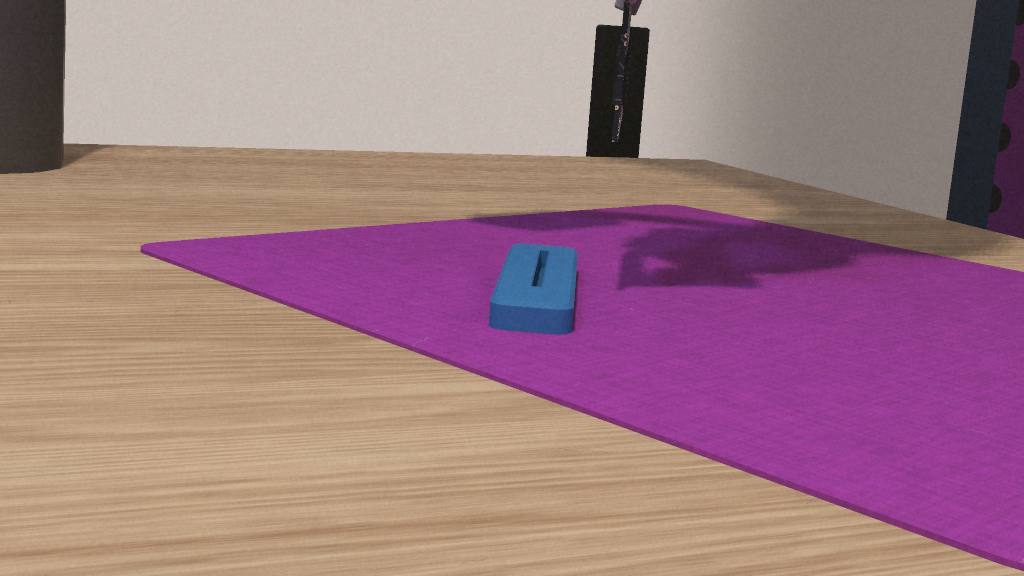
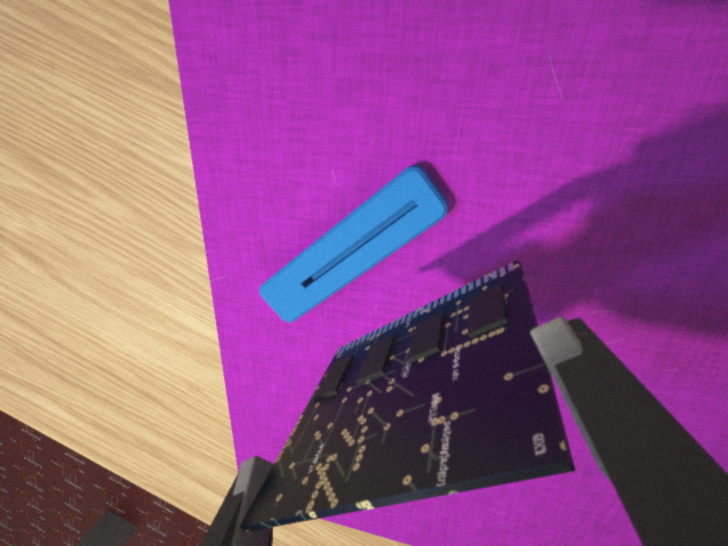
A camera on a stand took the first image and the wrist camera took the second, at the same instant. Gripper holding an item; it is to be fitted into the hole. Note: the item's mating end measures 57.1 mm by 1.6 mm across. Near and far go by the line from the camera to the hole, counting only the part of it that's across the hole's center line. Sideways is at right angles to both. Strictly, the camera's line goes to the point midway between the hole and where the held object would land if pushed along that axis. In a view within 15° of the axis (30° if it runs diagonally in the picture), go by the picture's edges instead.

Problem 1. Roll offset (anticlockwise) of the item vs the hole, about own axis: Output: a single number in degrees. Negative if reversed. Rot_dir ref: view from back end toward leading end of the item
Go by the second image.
-2

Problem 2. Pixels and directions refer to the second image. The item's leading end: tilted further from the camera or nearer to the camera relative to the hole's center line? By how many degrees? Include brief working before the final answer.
Leading end at (417, 312)
50 mm back along its center line: (365, 493)
If it were straight, that would be at (381, 488)
The difference has a component of 12.9 px further from the camera
At about 4.55 px/mm, that's 12.9 / 4.55 = 2.8 mm
Its back end leans asin(2.8 / 50) = 3° that way, so its leading end points nearer to the camera
Final answer: Nearer, 3°

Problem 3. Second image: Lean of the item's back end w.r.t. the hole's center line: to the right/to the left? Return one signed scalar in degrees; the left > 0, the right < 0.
2

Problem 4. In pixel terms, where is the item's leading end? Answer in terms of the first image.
(617, 127)

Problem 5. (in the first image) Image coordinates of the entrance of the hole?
(540, 266)

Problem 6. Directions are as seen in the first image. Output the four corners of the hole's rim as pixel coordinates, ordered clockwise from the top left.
(540, 248), (548, 249), (541, 286), (531, 285)

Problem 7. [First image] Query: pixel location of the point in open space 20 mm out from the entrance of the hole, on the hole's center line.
(545, 198)

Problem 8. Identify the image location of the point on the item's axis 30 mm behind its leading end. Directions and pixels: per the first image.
(626, 26)

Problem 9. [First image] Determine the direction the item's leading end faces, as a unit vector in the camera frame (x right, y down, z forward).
[-0.07, 0.96, 0.27]

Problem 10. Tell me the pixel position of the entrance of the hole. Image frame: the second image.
(354, 248)

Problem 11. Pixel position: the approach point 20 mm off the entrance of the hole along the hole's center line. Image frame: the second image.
(338, 268)

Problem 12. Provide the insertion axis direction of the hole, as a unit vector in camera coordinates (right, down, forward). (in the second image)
[0.23, -0.40, 0.89]

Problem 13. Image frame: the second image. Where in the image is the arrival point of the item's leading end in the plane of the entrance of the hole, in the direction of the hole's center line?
(428, 258)

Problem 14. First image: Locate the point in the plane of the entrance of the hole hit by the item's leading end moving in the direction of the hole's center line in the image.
(606, 258)

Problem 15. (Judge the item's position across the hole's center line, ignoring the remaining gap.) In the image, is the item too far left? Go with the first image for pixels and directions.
No

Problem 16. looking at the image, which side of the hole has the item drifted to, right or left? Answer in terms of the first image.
right
